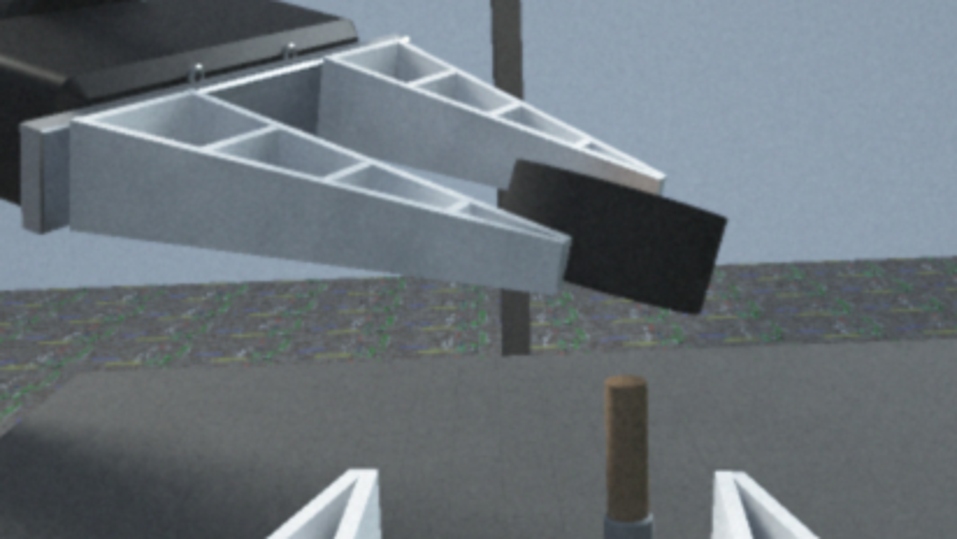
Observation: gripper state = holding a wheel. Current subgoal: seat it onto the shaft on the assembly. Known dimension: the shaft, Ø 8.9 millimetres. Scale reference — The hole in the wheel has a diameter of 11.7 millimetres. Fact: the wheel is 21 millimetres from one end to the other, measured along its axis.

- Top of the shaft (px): (626, 381)
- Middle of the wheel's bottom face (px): (594, 285)
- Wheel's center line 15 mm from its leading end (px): (613, 216)
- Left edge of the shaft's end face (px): (604, 381)
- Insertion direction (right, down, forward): [0.03, 0.99, 0.16]
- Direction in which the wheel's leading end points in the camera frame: [-0.27, 0.96, 0.02]
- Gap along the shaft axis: 20 mm
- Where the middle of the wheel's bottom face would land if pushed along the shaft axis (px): (595, 375)
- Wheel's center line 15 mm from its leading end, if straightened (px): (592, 214)
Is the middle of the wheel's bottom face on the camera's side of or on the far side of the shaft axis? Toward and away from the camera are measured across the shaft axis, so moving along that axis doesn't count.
Far side
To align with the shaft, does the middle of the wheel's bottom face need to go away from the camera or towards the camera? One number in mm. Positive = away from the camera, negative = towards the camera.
-5
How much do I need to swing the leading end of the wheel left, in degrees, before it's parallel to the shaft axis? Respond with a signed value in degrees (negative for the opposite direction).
-17
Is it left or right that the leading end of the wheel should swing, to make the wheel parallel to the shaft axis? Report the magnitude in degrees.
17° right
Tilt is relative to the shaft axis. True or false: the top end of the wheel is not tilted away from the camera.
False
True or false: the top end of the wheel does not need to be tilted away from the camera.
True
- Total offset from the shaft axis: 8 mm
